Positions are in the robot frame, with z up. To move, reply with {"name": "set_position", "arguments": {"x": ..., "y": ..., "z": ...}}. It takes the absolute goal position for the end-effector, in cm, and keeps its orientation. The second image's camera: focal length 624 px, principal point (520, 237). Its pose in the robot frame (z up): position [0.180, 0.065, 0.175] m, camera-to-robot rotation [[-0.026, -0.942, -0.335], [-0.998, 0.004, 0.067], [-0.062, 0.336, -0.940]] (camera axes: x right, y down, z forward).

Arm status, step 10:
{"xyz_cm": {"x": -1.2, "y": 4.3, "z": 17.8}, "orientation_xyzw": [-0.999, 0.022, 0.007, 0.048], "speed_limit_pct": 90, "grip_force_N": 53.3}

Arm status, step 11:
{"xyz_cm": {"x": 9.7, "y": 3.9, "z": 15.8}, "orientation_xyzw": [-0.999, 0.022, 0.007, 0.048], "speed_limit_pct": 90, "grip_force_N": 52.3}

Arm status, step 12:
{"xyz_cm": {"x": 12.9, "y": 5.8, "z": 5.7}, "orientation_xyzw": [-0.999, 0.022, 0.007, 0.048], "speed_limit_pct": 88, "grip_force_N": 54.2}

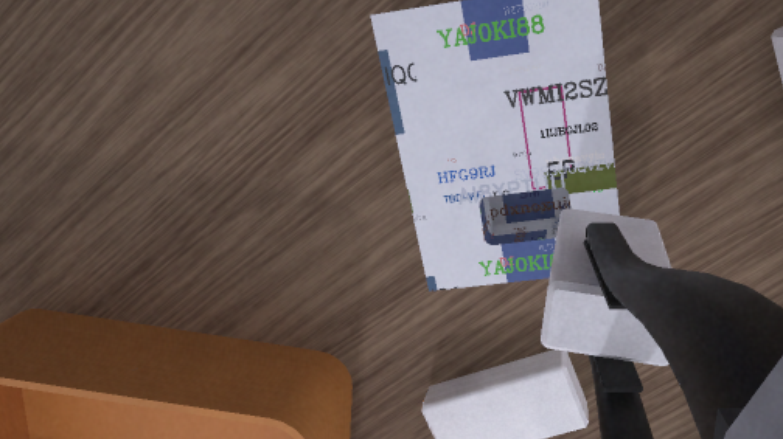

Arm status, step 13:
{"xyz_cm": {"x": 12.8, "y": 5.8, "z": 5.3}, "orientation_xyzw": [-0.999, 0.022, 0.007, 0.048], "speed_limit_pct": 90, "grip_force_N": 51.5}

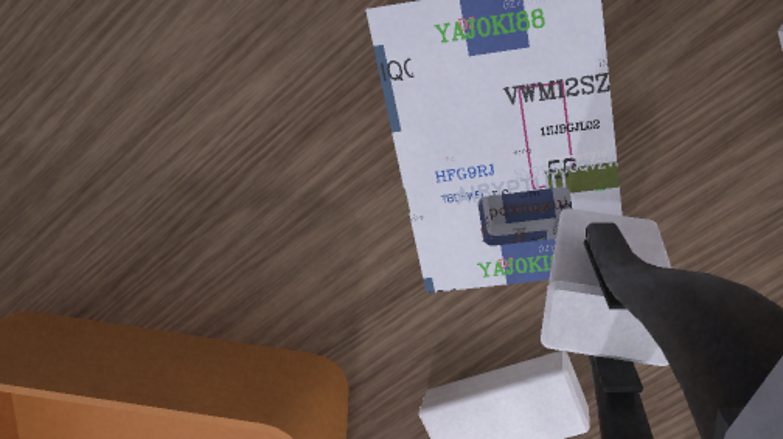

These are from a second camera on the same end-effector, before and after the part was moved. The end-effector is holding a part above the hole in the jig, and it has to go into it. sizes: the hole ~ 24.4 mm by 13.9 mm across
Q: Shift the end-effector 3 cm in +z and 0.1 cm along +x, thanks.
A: {"name": "set_position", "arguments": {"x": 12.9, "y": 5.8, "z": 8.3}}
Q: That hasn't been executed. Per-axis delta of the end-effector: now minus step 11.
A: {"x": 3.1, "y": 1.9, "z": -10.5}
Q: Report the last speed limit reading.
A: 90%
